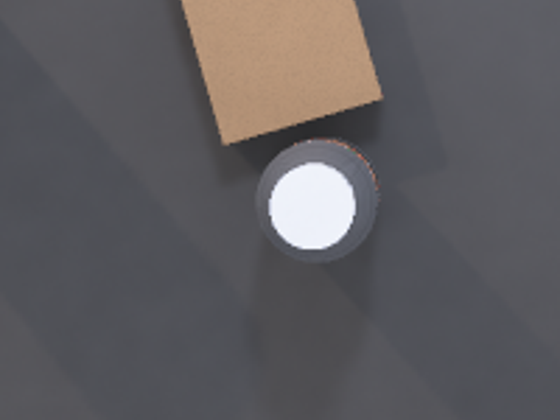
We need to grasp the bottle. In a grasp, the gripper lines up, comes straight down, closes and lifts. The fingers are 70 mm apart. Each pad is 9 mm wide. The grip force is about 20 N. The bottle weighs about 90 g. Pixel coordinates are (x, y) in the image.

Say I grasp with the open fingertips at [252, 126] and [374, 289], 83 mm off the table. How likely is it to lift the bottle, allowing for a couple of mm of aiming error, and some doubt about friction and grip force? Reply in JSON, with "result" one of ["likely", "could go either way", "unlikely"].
{"result": "likely"}
